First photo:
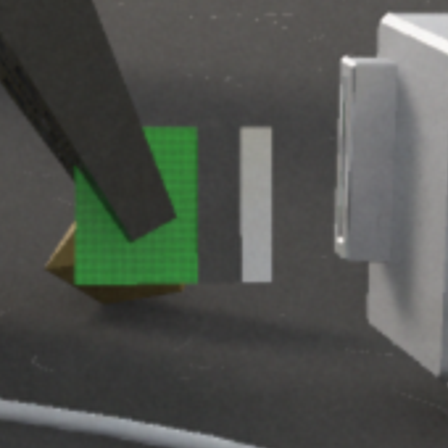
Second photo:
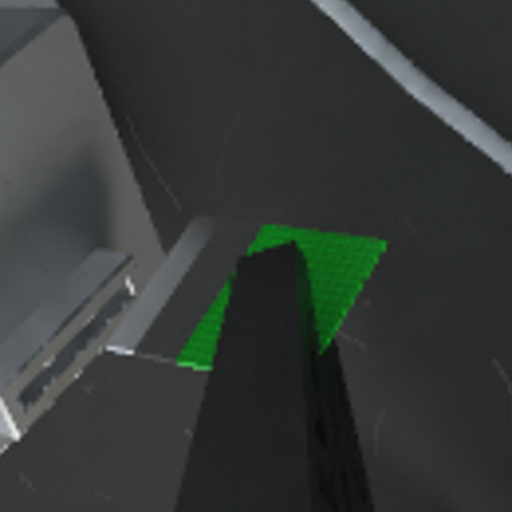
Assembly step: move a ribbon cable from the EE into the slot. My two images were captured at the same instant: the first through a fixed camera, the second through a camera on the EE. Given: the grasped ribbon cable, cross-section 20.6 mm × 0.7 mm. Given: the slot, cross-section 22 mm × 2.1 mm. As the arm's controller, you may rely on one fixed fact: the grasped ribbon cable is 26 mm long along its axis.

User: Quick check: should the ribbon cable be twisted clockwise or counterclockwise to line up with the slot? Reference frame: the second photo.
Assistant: clockwise

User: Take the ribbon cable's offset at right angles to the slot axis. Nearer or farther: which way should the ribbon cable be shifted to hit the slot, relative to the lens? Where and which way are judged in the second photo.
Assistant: Farther

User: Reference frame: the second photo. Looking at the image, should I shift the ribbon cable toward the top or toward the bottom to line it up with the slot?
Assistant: Shift it toward the bottom of the image.

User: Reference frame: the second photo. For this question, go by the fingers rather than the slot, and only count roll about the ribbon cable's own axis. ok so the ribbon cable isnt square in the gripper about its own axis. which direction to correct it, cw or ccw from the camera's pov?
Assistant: ccw

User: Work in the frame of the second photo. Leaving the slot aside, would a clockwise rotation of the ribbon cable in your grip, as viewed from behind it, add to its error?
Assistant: Yes

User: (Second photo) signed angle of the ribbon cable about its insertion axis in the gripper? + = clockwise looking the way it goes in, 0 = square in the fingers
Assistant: +6°
